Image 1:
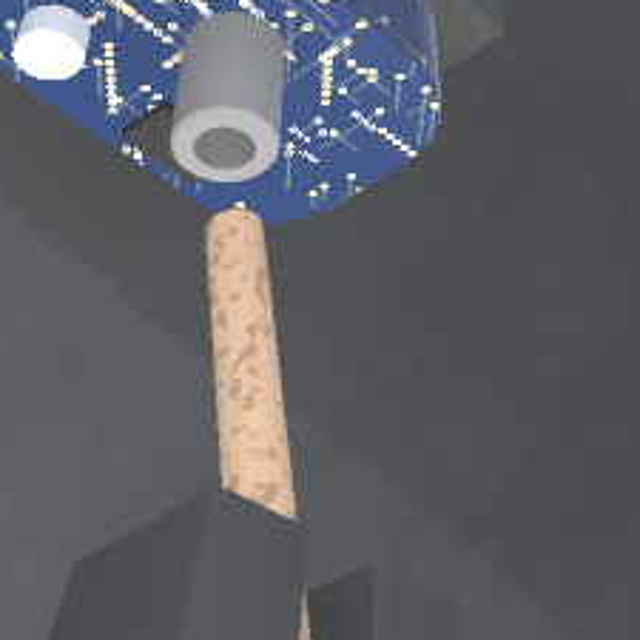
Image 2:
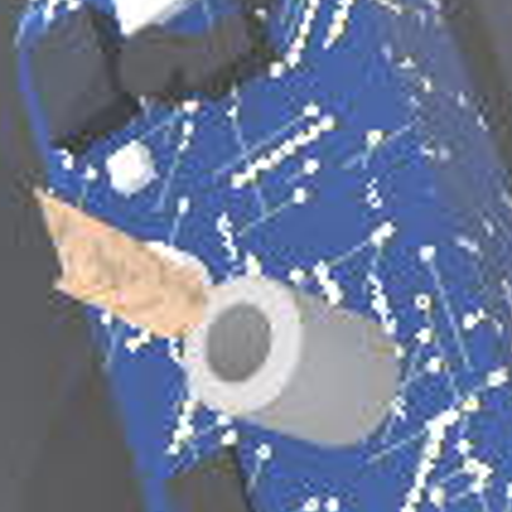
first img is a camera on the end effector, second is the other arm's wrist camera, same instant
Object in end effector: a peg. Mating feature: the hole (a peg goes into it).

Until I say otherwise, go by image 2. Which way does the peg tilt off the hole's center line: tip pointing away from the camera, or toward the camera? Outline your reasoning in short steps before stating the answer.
If it were straight, the peg would be seen about 39° from end-on
It's seen about 32° from end-on
Its rear end leans 39 - 32 = 7° toward the camera, so its tip points away from the camera
=> away
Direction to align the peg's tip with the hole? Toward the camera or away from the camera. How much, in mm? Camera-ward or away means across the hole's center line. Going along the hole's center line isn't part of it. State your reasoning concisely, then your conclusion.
Image 2: tip at (174, 302), hole at (237, 343)
Image 1: tip at (234, 229), hole at (224, 148)
Let g be the gap along the axis, d the offset away from image 2's camera, and s the offset downward in image 2
s ≈ -1.1 mm
In image 2 it looks 4.9 mm out along the axis: 0.61 g + 0.79 d = 4.9
In image 1 it looks 1.5 mm across the axis (right is positive): -1.0 d + 0.07 s = 1.5
Solving: g = 10.1 mm, d = -1.6 mm
=> 1.6 mm away
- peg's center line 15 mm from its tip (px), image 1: (248, 381)
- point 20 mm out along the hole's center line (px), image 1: (205, 339)
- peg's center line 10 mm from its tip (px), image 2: (98, 264)
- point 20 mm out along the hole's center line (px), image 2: (55, 277)
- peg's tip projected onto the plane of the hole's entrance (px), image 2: (260, 334)
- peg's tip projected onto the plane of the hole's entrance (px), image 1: (242, 140)
